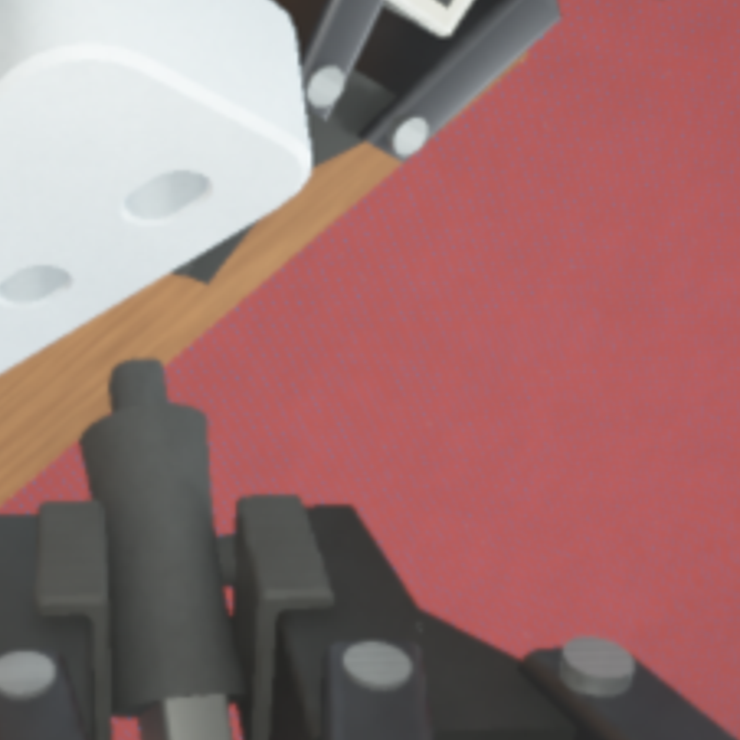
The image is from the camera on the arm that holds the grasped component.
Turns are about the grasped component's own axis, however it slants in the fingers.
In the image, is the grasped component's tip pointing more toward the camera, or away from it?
Away
